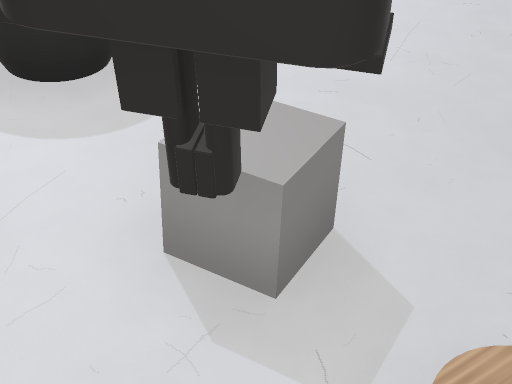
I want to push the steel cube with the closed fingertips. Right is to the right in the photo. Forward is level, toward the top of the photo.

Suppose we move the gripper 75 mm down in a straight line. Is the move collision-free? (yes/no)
no
